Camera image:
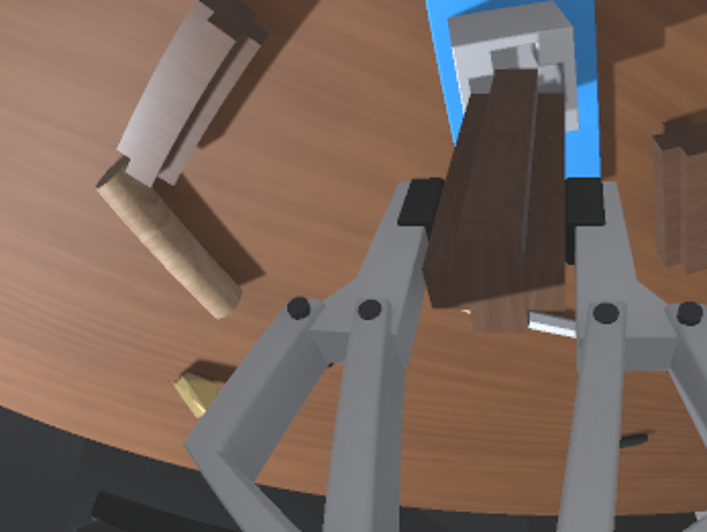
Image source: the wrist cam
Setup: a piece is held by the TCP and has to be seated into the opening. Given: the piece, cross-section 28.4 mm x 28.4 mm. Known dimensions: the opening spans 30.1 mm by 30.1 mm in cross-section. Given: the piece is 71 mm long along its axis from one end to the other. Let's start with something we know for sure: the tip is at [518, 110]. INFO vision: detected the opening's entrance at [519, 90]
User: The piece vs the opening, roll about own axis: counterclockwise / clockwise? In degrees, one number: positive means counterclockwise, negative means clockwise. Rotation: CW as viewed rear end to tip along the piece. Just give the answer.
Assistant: -3.6
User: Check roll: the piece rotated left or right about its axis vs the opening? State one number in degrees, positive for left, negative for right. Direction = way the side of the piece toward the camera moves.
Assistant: -3.6
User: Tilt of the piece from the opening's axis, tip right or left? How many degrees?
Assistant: right, 13.5°
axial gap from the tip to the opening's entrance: 13.3 mm
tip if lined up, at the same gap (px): [526, 109]
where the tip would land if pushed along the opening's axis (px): [511, 91]
